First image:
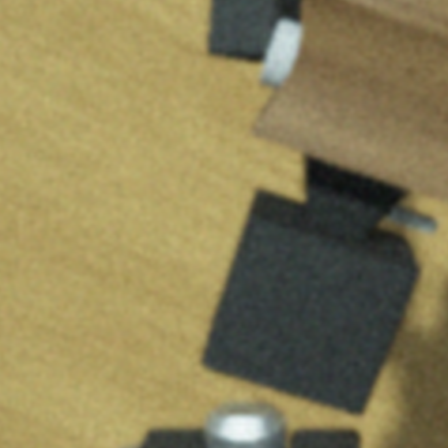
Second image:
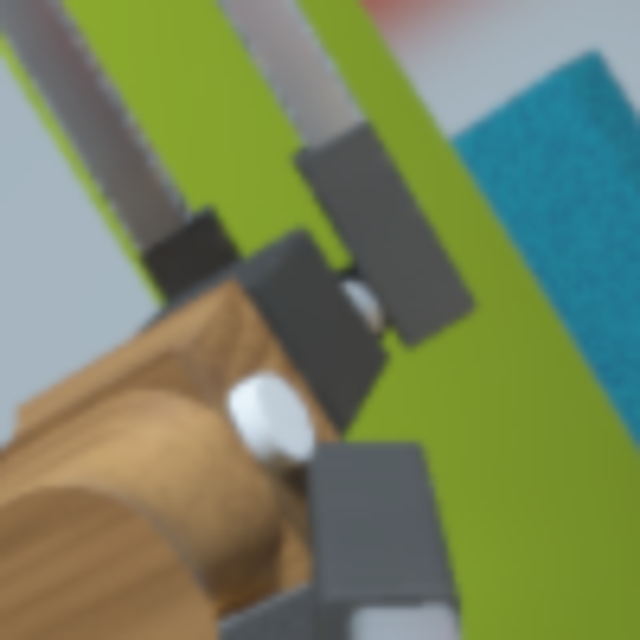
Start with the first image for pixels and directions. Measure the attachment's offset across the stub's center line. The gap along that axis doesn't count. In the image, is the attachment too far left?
No
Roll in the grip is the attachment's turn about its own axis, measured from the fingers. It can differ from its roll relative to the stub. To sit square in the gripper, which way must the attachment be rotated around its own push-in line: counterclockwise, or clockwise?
It must be rotated clockwise, by 33 degrees.
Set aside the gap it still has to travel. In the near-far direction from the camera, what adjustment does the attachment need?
Move it farther from the camera.
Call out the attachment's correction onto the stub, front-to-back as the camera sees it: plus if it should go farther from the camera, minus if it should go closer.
+3.8 mm
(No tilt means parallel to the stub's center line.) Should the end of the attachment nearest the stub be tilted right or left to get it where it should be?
right
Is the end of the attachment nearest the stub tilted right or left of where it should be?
left
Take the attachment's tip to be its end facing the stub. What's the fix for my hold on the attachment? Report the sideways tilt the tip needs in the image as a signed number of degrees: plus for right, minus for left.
21°
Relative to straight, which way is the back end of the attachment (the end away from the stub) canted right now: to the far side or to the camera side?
Far side
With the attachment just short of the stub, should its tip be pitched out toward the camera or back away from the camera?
Back away from the camera
